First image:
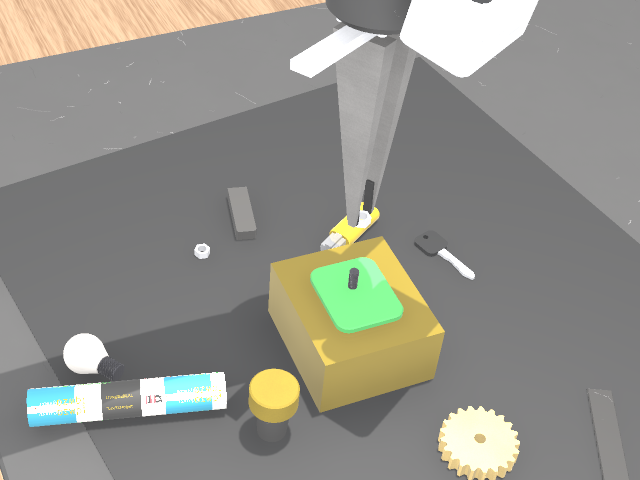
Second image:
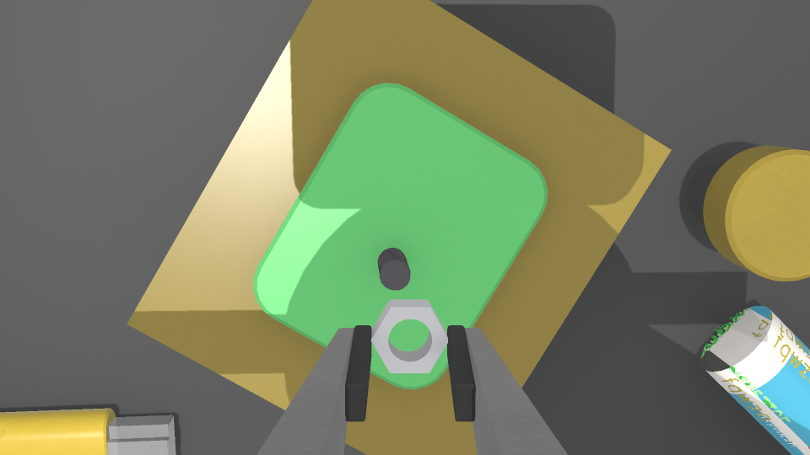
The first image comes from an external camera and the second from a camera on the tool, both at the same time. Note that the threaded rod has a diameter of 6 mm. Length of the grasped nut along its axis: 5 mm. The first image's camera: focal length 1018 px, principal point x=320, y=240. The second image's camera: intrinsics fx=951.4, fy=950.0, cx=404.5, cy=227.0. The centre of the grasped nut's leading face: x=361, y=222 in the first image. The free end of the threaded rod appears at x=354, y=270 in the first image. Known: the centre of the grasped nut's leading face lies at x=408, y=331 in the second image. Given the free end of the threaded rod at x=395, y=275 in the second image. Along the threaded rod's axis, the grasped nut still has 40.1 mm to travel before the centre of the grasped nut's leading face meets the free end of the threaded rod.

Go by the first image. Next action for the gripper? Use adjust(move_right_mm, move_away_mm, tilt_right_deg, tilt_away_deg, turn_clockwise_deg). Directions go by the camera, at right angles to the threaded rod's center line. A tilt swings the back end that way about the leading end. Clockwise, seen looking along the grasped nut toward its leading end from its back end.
adjust(0.0, 0.1, 0, 0, 0)
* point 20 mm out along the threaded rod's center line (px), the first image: x=357, y=247
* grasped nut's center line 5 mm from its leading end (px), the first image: x=361, y=216
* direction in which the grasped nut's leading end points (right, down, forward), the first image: [-0.07, 0.72, 0.69]
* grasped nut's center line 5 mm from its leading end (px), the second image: x=410, y=340
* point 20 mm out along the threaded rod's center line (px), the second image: x=400, y=299
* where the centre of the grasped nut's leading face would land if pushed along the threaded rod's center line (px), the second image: x=395, y=275
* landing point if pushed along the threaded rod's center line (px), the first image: x=354, y=270
